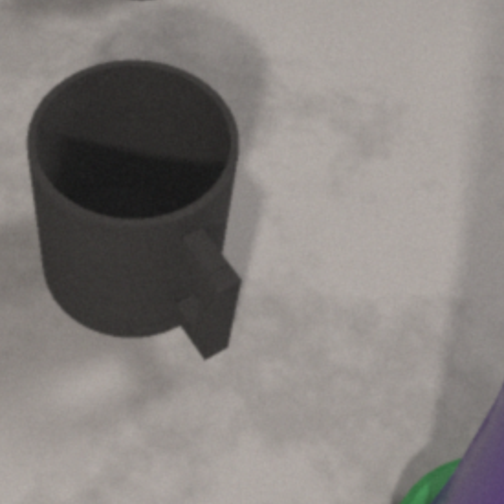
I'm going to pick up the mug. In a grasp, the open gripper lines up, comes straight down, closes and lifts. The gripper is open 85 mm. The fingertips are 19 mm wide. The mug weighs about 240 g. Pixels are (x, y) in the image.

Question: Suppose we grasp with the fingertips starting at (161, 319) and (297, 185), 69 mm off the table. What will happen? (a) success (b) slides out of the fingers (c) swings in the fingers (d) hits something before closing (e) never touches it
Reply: a
